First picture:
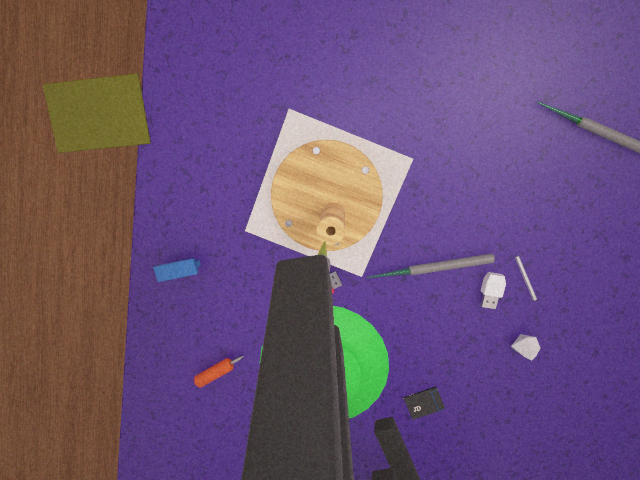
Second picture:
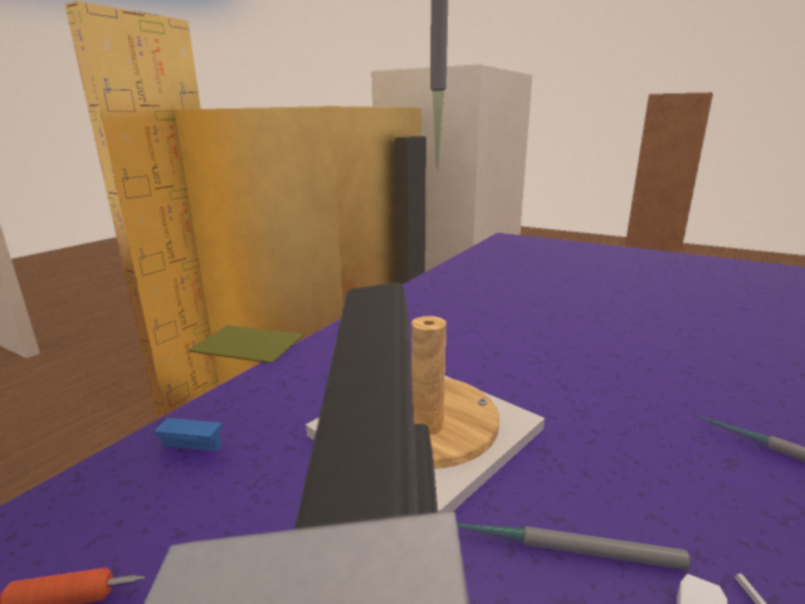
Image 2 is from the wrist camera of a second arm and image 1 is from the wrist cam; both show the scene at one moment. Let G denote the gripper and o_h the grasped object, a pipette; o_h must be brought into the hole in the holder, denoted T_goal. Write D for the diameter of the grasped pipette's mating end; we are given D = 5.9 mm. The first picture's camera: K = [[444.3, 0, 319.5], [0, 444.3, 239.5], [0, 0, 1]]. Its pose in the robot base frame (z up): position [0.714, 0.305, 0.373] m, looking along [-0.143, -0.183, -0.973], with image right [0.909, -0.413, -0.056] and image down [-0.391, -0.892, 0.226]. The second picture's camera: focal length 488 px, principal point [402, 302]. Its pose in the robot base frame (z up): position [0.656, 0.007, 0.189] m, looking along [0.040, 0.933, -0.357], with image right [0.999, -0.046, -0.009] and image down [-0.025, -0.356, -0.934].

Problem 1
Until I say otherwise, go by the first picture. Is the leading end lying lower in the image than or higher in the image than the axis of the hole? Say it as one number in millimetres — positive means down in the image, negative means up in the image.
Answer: -11.4

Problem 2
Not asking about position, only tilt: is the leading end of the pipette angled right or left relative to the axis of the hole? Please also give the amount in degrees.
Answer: 0.0 deg

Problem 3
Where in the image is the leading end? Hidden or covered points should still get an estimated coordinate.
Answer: [324, 242]

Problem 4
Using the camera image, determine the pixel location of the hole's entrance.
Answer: [330, 231]

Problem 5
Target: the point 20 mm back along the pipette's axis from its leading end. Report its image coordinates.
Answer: [322, 252]

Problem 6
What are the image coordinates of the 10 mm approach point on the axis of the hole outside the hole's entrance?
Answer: [330, 234]

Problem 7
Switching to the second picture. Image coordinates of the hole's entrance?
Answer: [428, 322]

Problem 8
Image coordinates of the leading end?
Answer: [436, 169]

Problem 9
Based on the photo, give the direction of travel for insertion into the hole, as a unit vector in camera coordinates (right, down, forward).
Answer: [0.01, 0.93, 0.36]

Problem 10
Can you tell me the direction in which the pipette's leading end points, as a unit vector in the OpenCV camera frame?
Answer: [0.01, 0.93, 0.36]

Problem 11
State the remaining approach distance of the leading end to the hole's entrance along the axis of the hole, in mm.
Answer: 80.7 mm

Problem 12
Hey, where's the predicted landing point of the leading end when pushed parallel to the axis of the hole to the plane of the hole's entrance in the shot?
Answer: [434, 315]

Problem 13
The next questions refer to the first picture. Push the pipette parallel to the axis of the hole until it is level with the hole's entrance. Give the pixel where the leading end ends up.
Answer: [330, 214]

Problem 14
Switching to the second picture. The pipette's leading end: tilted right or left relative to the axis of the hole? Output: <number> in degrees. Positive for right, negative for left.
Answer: 0.0
